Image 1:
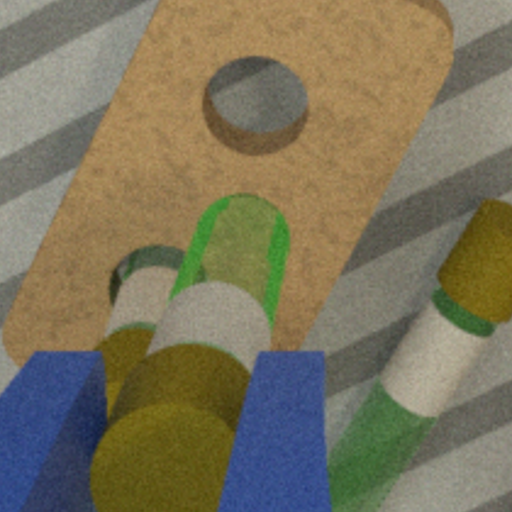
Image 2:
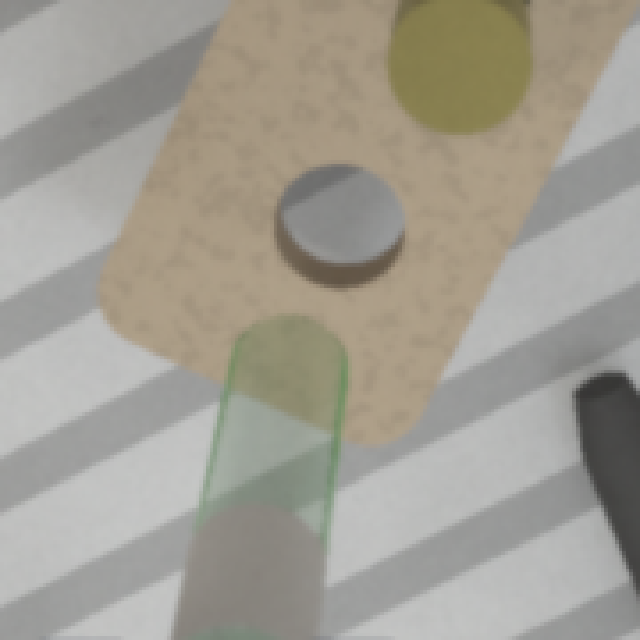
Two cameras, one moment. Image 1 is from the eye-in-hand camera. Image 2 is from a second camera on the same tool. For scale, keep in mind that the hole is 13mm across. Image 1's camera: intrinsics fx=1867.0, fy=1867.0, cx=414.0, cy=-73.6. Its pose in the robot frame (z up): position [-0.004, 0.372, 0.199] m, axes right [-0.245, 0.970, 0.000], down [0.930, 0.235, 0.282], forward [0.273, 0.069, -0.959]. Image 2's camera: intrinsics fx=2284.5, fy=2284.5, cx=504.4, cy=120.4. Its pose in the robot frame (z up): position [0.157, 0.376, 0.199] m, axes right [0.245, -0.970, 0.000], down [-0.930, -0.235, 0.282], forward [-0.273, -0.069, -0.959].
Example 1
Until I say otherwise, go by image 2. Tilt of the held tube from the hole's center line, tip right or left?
left
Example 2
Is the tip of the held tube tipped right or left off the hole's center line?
left
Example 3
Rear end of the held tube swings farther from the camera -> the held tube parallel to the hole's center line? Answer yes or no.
no
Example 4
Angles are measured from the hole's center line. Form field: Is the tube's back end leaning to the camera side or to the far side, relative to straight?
The back end leans 8° to the far side.
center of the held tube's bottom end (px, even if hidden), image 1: x=243, y=237
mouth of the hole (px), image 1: x=255, y=106
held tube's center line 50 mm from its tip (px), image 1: x=183, y=439
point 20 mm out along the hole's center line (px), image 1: x=240, y=174
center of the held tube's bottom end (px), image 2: x=290, y=361
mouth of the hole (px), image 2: x=339, y=226
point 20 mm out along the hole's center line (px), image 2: x=324, y=300
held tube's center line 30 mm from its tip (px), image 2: x=254, y=577
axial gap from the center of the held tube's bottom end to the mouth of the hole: 35.2 mm
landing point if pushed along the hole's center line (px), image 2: x=323, y=223
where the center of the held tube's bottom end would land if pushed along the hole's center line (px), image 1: x=268, y=109
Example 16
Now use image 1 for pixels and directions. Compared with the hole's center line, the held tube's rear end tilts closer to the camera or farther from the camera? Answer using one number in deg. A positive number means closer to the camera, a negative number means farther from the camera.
8
